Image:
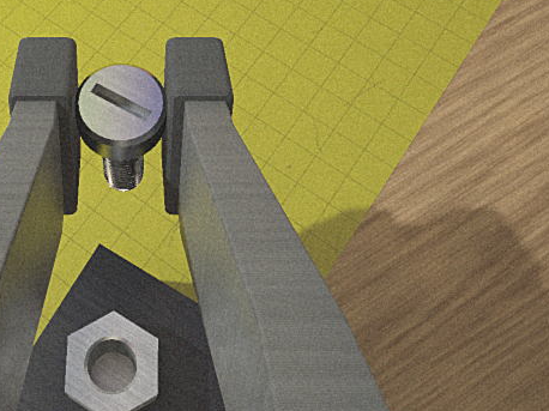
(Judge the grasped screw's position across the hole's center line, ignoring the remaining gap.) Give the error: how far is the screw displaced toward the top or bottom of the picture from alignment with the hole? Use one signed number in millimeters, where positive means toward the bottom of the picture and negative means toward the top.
-36 mm
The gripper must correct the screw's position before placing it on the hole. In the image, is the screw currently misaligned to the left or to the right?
To the right
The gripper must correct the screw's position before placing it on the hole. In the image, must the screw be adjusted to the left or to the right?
To the left
